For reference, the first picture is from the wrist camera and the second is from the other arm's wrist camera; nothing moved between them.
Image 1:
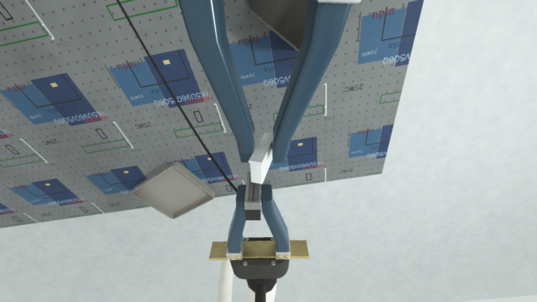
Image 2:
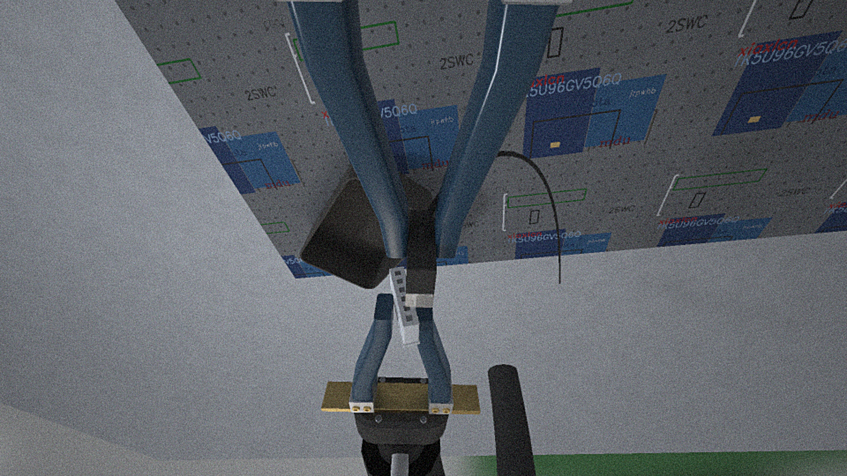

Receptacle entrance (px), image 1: (253, 181)
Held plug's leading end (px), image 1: (263, 166)
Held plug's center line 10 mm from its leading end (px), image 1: (263, 156)
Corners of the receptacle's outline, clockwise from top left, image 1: (250, 165), (260, 165), (258, 200), (246, 200)
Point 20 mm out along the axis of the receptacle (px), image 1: (253, 163)
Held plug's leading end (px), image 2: (403, 294)
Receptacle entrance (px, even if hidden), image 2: (419, 272)
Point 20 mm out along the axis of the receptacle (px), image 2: (417, 298)
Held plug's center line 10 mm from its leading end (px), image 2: (403, 304)
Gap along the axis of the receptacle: 16.9 mm
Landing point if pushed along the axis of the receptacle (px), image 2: (403, 272)
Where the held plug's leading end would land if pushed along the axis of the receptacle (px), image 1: (263, 181)
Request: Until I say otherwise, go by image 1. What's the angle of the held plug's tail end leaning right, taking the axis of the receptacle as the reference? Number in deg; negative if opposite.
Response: -1
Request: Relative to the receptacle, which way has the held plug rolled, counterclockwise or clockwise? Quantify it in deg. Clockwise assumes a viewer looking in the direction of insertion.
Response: 15° clockwise
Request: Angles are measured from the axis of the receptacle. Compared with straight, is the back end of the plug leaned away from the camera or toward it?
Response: Away from the camera
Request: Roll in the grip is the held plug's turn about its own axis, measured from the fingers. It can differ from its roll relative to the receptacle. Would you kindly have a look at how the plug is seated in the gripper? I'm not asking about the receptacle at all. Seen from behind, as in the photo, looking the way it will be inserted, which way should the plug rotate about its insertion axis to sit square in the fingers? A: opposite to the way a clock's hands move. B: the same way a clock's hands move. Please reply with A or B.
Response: A
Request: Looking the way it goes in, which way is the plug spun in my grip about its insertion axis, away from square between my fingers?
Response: Clockwise
